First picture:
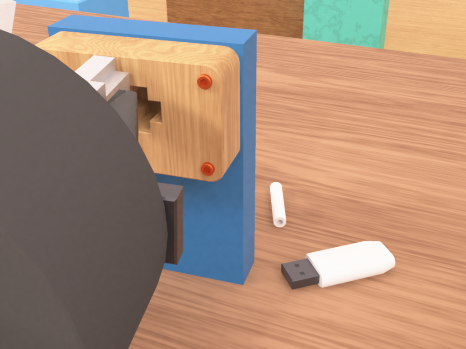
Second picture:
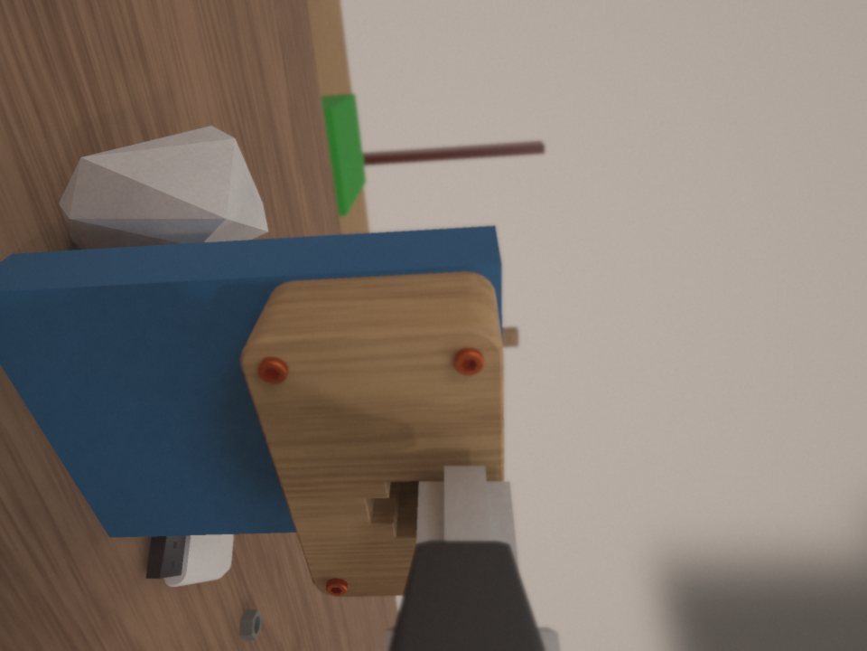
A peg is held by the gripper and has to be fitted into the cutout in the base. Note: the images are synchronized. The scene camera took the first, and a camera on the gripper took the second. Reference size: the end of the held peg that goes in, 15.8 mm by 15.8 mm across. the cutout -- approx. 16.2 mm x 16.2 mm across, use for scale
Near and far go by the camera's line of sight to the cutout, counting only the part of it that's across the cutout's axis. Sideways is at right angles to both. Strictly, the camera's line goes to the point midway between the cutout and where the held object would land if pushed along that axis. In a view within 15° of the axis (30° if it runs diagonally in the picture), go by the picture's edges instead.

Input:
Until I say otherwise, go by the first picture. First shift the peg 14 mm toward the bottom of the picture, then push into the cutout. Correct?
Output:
No. Swing the peg's rear end 4.4 deg toward the top of the picture and 5.1 deg further from the camera, pivoting on its tip. Twist it 3.1 deg anticlockwise, as seen from its rear end. Then make that move, and guide it straight in.

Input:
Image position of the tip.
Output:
x=105, y=80

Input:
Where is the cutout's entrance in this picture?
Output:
x=138, y=109

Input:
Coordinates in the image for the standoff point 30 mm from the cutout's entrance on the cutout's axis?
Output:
x=93, y=150

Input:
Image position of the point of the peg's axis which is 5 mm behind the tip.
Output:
x=100, y=85

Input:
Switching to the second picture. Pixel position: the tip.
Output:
x=464, y=492

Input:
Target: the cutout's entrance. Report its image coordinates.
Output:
x=410, y=510

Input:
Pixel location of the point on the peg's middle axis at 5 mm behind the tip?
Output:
x=464, y=518

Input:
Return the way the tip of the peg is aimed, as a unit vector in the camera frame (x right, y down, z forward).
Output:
[0.01, -0.65, 0.76]

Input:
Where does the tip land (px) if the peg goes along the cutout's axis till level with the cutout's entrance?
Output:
x=463, y=478

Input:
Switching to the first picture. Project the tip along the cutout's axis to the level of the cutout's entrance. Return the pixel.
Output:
x=110, y=76
